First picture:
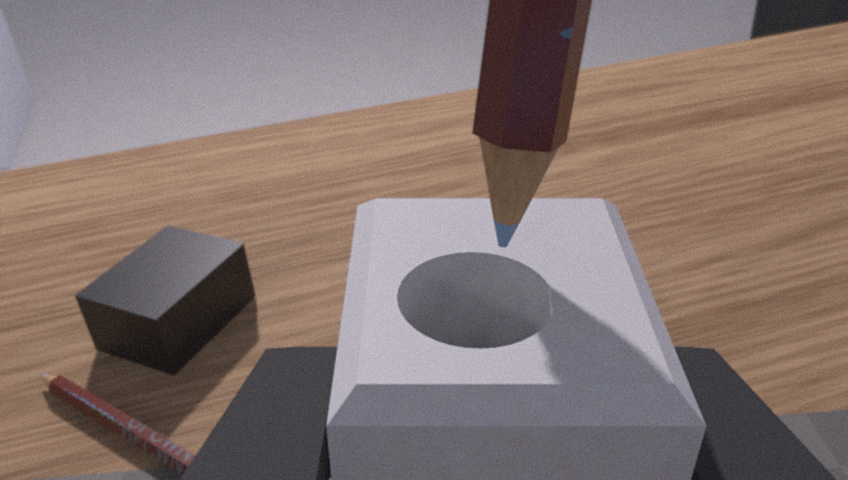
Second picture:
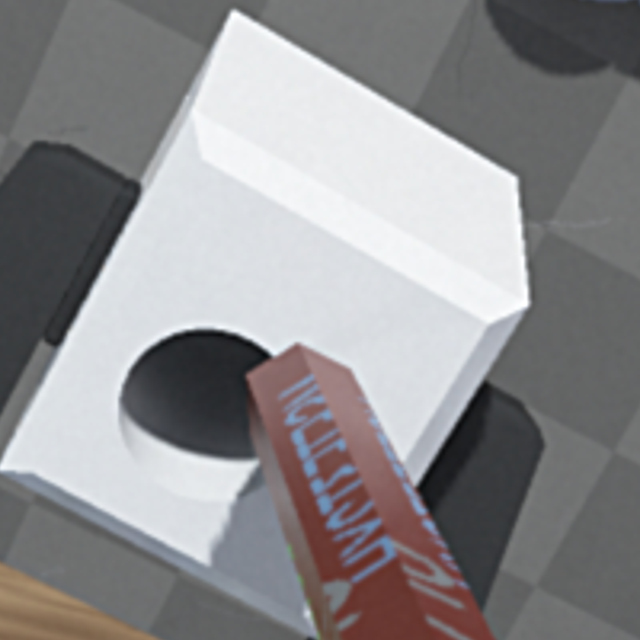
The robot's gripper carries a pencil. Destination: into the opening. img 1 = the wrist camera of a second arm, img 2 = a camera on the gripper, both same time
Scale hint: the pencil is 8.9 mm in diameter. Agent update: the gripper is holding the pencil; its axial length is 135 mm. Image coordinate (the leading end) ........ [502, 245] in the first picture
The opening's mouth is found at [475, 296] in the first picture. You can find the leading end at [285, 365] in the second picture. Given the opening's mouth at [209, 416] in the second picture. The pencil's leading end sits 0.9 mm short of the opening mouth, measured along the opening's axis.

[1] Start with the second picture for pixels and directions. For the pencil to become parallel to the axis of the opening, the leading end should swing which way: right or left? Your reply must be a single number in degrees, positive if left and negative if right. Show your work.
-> Leading end at [285, 365]
50 mm back along its center line: [371, 566]
If it were straight, that would be at [235, 634]
The difference has a component of 116.2 px right
At about 16.99 px/mm, that's 116.2 / 16.99 = 6.8 mm
Its back end leans asin(6.8 / 50) = 8° that way, so its leading end points left
So: -8
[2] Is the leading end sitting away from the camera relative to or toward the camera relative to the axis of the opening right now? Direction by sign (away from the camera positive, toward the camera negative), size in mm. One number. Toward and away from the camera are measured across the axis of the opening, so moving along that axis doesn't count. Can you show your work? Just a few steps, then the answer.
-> The second picture: leading end at [285, 365], opening at [209, 416]
The first picture: leading end at [502, 245], opening at [475, 296]
Let g be the gap along the axis, d the offset away from the second picture's camera, and s the offset to the right in the second picture
s ≈ 4.9 mm
In the second picture it looks -5.3 mm out along the axis: 0.35 g + 0.94 d - 0.03 s = -5.3
In the first picture it looks 5.1 mm out along the axis: 0.79 g - 0.57 d + 0.22 s = 5.1
Solving: g = 0.9 mm, d = -5.8 mm
So: -5.8
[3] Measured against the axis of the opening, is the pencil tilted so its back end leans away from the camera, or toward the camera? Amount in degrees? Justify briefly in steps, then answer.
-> Leading end at [285, 365]
50 mm back along its center line: [371, 566]
If it were straight, that would be at [235, 634]
The difference has a component of 90.9 px toward the camera
At about 15.52 px/mm, that's 90.9 / 15.52 = 5.9 mm
Its back end leans asin(5.9 / 50) = 7° that way, so its leading end points away from the camera
So: 7 degrees toward
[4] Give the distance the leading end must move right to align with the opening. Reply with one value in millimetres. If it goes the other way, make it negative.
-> -4.9
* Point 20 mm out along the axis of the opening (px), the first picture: [484, 89]
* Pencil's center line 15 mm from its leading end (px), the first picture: [526, 95]
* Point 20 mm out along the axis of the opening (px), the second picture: [185, 510]
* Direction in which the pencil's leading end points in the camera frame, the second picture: [-0.17, -0.37, 0.91]
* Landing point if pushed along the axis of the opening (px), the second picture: [285, 361]
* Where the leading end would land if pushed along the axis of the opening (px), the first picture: [502, 253]
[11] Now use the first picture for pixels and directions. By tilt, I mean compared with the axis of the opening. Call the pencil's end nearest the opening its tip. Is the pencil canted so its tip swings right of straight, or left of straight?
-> Left
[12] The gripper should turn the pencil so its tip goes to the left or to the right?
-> So the tip goes to the right.
